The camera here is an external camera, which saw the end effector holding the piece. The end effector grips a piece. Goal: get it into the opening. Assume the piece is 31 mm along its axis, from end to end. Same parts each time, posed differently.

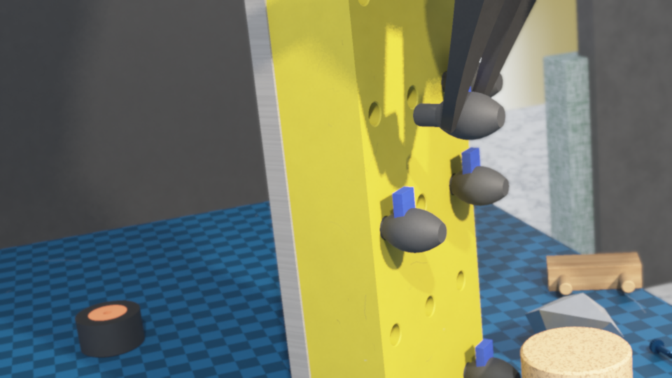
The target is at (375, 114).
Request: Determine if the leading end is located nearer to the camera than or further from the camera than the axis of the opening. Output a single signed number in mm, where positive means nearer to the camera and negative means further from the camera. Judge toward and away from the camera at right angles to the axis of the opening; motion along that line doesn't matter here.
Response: 0.0
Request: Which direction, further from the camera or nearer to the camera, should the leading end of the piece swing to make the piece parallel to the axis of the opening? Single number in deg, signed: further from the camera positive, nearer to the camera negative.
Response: 0

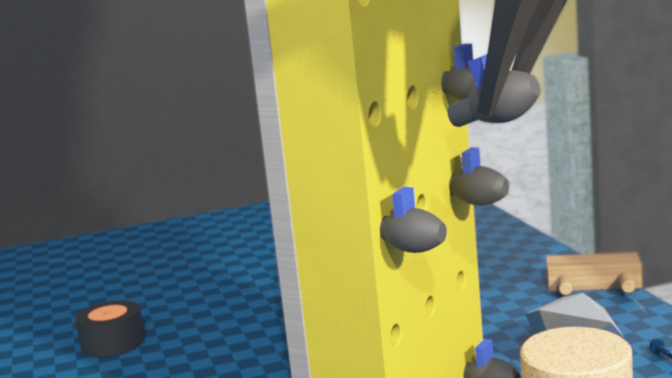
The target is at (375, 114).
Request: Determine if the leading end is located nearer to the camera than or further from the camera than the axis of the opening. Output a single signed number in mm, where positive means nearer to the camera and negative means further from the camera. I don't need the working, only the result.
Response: 5.2
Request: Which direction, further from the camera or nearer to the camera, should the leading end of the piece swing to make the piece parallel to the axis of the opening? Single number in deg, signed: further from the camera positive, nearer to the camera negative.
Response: -4

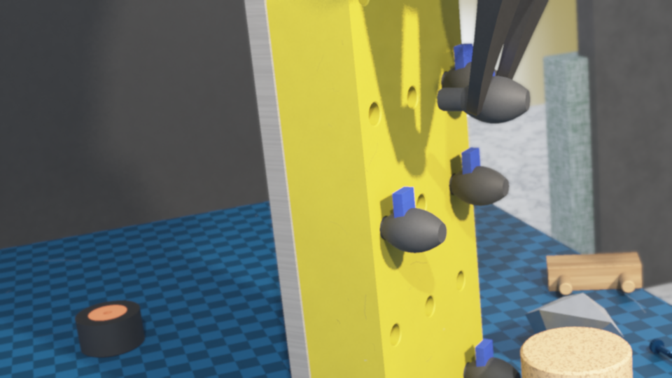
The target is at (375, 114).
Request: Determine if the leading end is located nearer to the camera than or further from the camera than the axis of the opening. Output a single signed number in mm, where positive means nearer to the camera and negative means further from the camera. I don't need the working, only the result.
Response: -7.7
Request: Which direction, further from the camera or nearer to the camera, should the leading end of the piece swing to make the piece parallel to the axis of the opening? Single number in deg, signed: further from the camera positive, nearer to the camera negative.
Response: 8

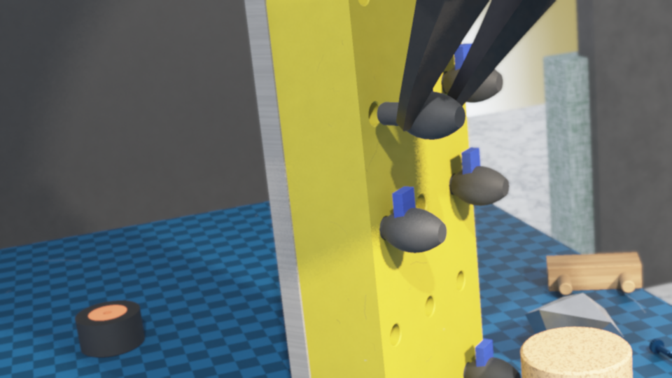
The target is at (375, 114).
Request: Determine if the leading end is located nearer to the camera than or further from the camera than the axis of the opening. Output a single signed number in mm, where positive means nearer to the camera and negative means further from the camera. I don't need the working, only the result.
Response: 4.8
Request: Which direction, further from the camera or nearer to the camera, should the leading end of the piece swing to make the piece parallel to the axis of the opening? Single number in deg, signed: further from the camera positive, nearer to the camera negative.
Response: -5

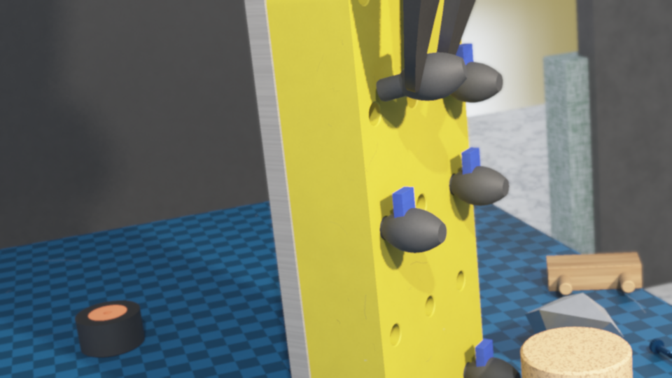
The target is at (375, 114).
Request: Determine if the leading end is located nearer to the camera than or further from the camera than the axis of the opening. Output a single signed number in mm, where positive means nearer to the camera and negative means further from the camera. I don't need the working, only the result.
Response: 1.6
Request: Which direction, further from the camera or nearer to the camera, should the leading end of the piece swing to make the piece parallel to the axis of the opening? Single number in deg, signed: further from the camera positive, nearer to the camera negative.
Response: 14

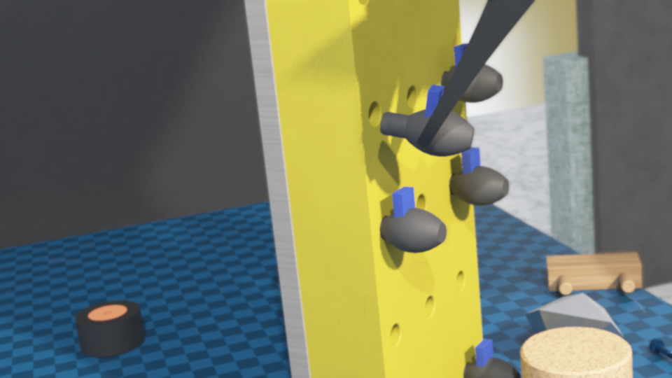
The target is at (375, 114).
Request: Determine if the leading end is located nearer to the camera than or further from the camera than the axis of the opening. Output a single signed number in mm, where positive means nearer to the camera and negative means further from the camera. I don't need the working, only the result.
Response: 9.8
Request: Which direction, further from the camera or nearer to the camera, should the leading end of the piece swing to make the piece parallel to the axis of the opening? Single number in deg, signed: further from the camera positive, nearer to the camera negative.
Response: 19
